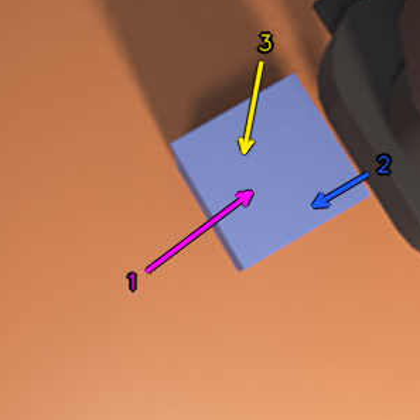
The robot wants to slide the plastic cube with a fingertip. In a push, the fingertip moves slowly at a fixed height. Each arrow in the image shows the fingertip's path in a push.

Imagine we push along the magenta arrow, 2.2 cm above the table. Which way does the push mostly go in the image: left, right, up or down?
right

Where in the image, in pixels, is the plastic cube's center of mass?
(263, 180)

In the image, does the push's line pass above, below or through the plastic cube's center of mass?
Through it

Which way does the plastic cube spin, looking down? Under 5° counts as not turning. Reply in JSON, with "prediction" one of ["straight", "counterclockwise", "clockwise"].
{"prediction": "straight"}
